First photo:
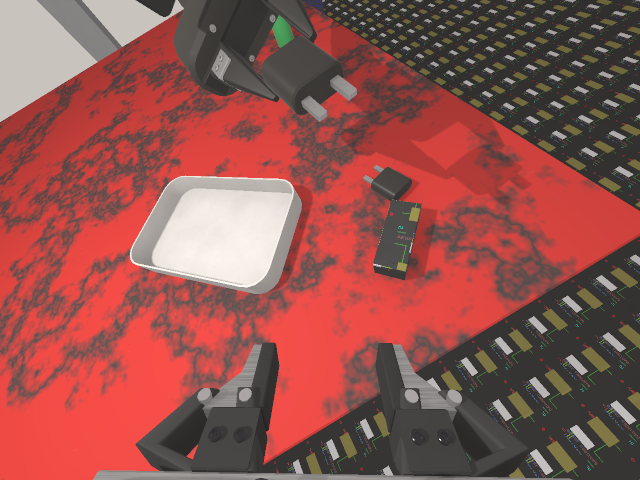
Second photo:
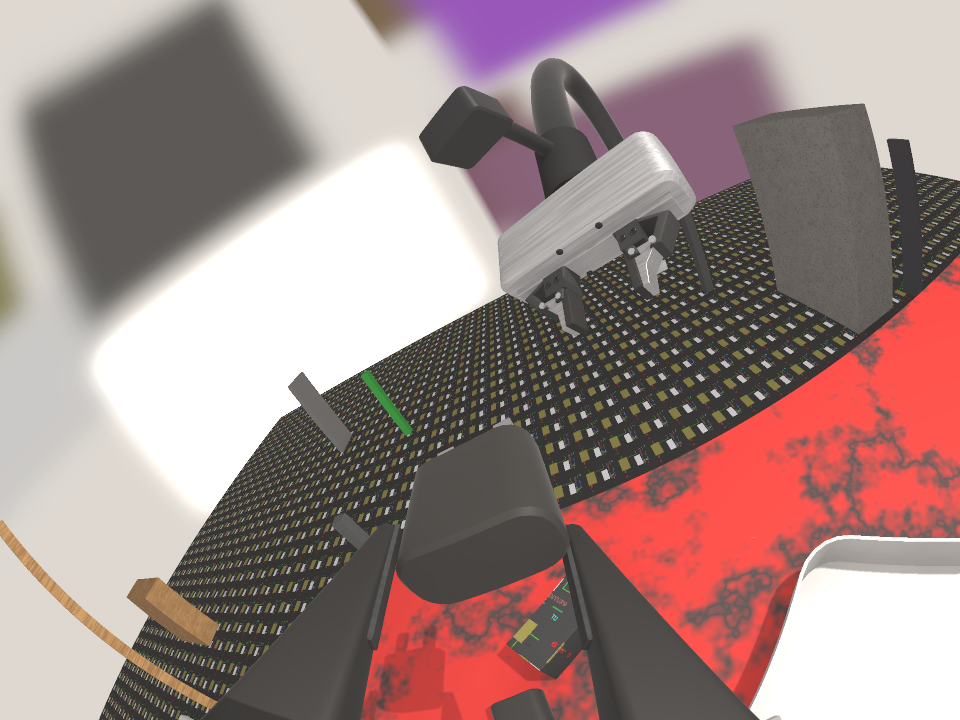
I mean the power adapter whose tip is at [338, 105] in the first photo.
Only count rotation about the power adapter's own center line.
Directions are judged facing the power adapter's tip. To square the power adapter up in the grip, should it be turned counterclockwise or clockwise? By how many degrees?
29° counterclockwise
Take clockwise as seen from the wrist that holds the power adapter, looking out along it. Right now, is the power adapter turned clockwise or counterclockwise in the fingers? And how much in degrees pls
29° counterclockwise
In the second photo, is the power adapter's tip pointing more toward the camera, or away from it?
Away
